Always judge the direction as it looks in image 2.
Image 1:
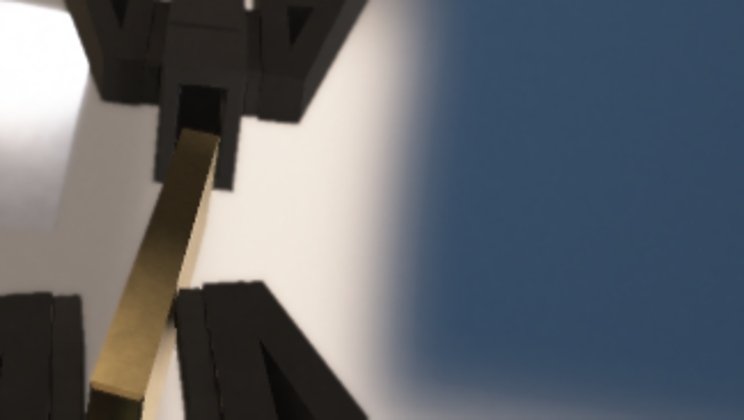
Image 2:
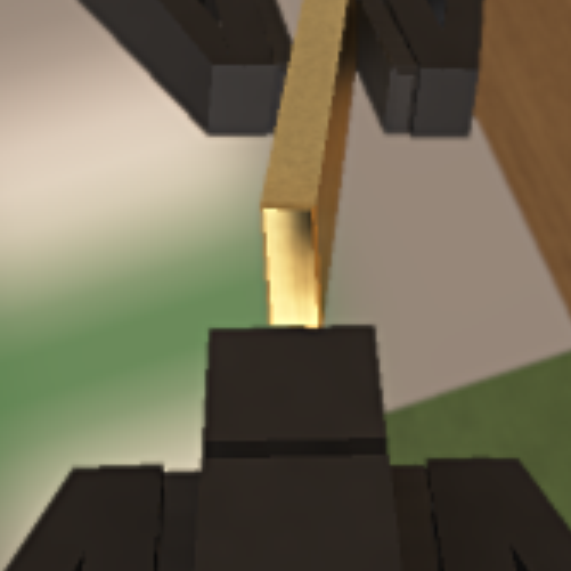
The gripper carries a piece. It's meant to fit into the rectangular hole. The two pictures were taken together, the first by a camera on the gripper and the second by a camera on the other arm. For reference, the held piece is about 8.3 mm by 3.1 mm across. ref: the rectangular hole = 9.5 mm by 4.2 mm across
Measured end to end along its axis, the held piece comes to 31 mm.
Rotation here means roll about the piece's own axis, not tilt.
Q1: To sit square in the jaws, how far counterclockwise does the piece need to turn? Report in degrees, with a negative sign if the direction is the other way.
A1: -9
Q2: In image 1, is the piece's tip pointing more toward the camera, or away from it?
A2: Away
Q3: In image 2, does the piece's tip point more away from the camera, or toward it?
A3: Toward
